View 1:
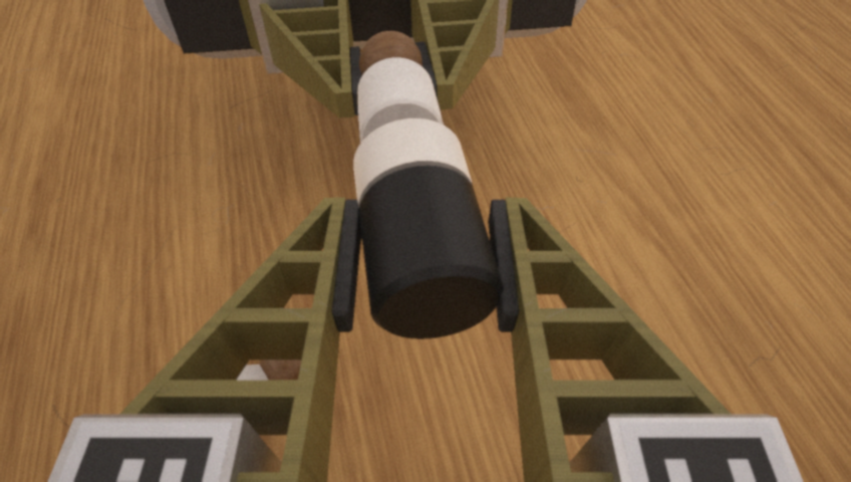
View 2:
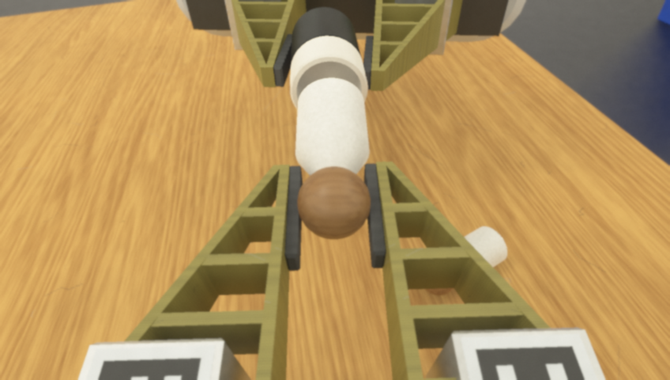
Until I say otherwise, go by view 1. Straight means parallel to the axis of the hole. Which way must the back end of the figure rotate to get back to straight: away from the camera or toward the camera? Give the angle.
Toward the camera, 8°

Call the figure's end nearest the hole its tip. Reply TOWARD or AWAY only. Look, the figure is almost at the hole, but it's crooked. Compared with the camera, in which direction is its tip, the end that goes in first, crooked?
TOWARD
